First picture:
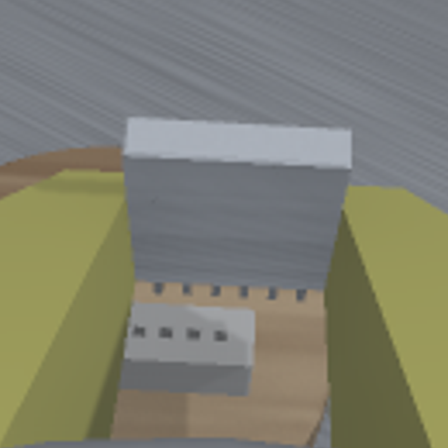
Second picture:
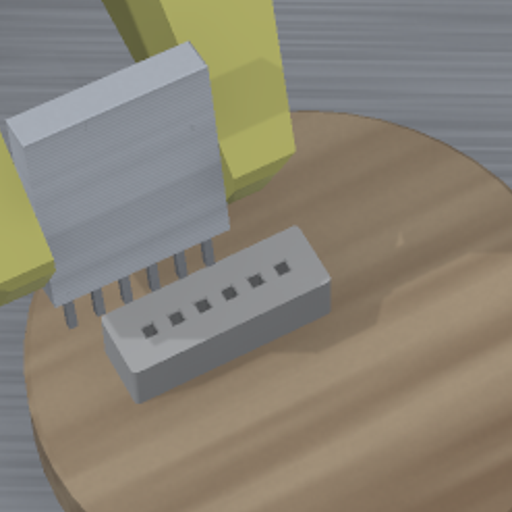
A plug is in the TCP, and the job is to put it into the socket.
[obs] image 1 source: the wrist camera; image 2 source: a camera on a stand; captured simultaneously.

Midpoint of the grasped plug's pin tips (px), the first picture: (229, 293)
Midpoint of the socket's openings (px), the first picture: (152, 331)
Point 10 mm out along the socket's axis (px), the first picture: (153, 285)
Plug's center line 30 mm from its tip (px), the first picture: (237, 162)
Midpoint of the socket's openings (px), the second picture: (216, 298)
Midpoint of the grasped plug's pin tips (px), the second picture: (141, 293)
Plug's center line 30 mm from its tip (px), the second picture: (111, 115)
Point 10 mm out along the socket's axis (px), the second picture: (213, 254)
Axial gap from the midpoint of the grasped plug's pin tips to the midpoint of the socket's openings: 9.1 mm
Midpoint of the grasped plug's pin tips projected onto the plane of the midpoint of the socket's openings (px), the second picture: (145, 333)
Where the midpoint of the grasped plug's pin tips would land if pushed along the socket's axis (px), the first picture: (225, 334)

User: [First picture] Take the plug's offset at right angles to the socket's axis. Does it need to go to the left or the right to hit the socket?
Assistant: left

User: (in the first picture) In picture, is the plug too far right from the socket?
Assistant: Yes

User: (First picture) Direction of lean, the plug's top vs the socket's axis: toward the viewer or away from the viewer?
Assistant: Toward

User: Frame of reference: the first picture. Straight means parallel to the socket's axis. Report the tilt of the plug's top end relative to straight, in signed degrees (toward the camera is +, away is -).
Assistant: +9.9°

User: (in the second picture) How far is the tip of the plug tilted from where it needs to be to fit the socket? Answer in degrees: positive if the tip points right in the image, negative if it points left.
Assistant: +2.6°

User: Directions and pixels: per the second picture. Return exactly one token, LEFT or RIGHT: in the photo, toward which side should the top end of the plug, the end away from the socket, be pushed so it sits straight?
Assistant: RIGHT
